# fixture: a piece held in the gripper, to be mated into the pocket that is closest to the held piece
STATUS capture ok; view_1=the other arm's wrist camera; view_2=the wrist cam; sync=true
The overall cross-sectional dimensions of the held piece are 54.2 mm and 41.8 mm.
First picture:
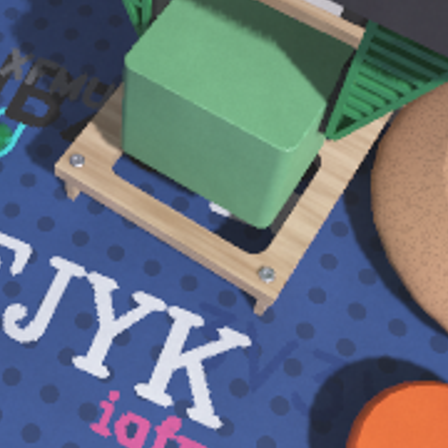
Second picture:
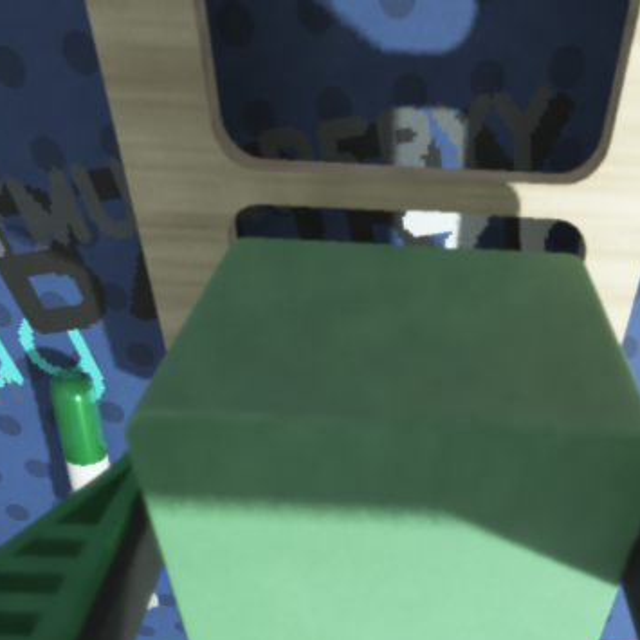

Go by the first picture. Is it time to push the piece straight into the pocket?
Yes. It's lined up and straight, so slide it straight in.

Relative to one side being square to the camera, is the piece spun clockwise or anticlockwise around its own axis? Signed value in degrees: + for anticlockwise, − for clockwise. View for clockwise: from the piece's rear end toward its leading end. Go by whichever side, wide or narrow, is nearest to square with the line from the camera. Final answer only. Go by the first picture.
-20.0
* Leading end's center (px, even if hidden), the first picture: (221, 142)
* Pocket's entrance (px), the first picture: (215, 162)
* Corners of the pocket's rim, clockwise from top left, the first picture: (177, 75), (327, 156), (259, 261), (104, 168)
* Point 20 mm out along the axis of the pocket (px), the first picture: (223, 130)
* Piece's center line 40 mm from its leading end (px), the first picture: (237, 68)
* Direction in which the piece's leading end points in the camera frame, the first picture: [0.04, 0.54, 0.84]
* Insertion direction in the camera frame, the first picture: [0.03, 0.54, 0.84]
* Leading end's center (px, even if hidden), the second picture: (403, 372)
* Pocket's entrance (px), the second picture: (404, 347)
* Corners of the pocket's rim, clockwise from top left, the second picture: (222, 202), (594, 220), (542, 456), (257, 445)
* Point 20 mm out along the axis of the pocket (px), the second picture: (402, 407)
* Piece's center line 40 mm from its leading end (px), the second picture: (394, 537)
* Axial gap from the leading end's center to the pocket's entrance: 11.2 mm
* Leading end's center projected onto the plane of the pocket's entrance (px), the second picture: (405, 341)
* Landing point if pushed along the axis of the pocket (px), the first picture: (217, 159)
